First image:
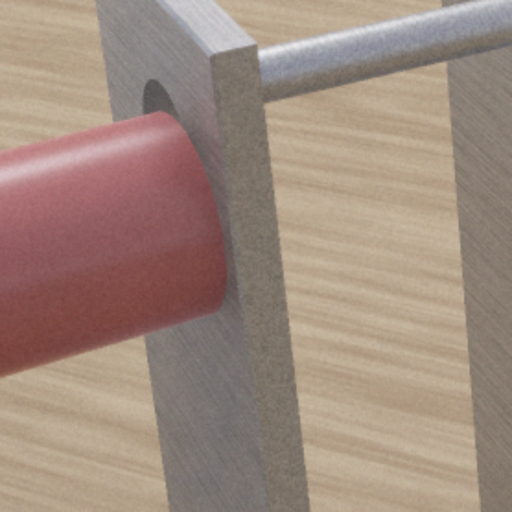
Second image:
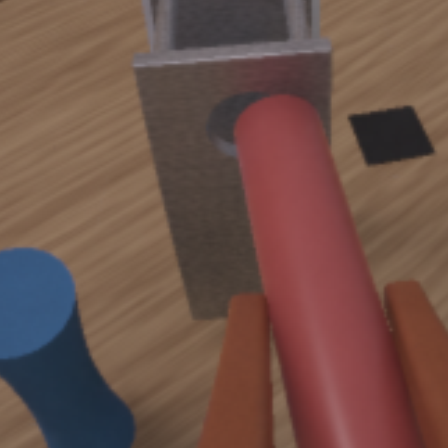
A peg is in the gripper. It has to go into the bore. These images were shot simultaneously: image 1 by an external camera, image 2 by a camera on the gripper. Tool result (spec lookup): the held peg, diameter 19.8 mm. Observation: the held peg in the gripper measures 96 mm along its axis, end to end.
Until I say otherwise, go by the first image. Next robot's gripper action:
Swing the peg's rear end 5 deg to the far side, pivoting on its tip. Shift the peg 3 mm toward the top of the picture and 5 mm to the far side. Then slide it straight in.
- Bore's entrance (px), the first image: (174, 181)
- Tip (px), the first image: (183, 213)
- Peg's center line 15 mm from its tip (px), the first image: (28, 255)
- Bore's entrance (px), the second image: (251, 126)
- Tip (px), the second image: (277, 129)
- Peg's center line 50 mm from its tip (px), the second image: (325, 310)
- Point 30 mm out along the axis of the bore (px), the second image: (259, 228)
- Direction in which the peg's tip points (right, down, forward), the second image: [-0.19, -0.57, 0.80]
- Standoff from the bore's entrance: 1 mm
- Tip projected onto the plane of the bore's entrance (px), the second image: (277, 126)
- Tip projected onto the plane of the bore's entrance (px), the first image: (194, 210)
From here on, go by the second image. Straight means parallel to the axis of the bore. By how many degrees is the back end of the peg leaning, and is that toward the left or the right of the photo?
5°, toward the right.
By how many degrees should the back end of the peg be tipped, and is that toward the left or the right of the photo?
5°, toward the left.
